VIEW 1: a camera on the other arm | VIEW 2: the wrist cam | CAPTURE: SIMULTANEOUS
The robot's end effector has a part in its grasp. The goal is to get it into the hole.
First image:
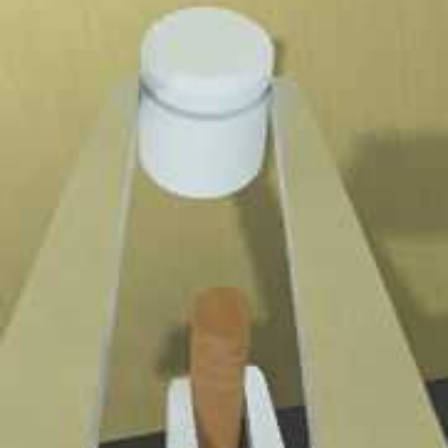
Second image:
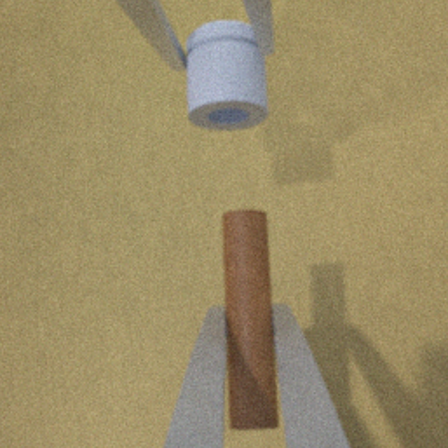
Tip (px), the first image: (223, 311)
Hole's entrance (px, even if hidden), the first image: (201, 149)
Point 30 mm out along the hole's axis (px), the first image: (194, 264)
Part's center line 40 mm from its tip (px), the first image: (211, 438)
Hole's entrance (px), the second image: (228, 116)
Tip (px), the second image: (244, 214)
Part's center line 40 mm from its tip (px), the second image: (252, 396)
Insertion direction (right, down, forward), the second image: [-0.04, -0.94, 0.34]
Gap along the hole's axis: 29.7 mm
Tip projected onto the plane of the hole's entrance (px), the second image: (239, 99)
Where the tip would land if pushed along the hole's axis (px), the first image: (233, 196)
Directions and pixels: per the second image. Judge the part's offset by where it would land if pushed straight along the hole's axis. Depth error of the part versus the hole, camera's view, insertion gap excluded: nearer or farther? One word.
nearer
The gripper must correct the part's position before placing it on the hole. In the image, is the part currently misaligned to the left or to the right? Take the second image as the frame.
To the right
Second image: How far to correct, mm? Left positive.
3.0 mm
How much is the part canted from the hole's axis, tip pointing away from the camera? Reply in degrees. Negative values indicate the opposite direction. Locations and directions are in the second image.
0
